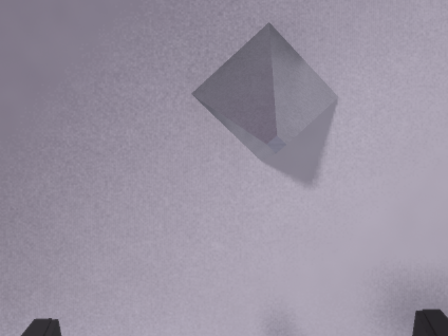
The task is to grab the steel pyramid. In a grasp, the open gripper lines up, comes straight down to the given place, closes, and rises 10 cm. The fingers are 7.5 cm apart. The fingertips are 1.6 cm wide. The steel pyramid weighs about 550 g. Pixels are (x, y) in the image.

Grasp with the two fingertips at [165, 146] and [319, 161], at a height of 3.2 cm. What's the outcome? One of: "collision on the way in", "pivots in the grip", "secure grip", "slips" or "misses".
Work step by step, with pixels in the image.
Way in: clear.
The fingers overlap it by 1.3 cm from their tips.
They meet a corner or a slope.
That's too steep for friction to hold.
Answer: slips
